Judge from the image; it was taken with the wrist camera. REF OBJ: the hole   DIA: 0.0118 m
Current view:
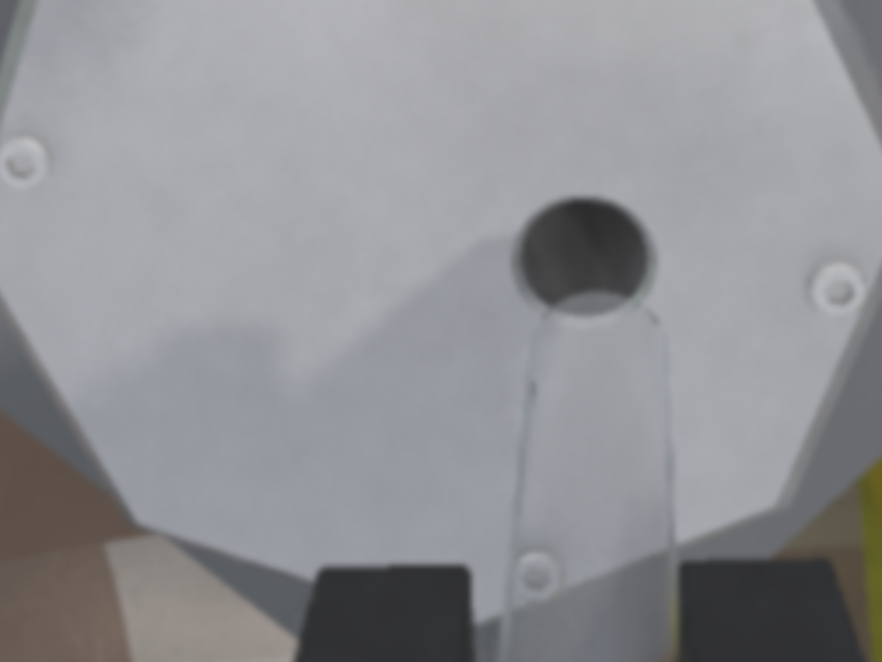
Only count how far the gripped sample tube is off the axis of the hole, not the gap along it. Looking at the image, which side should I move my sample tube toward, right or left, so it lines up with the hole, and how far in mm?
Left, 1.2 mm
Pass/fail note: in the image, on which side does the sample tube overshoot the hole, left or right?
Right
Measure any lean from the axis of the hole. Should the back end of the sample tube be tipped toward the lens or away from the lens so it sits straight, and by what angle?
Toward the lens, 2°
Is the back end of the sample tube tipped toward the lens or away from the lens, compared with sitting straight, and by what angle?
Away from the lens, 2°
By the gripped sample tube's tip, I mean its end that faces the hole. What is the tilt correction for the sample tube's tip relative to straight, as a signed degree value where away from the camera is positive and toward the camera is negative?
+2°
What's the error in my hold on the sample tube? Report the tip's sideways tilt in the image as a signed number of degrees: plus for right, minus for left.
2°
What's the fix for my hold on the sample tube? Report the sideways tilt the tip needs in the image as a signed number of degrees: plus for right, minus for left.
-2°
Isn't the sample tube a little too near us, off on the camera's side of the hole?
Yes
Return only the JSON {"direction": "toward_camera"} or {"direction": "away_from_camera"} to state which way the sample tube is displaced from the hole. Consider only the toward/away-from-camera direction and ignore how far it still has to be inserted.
{"direction": "toward_camera"}
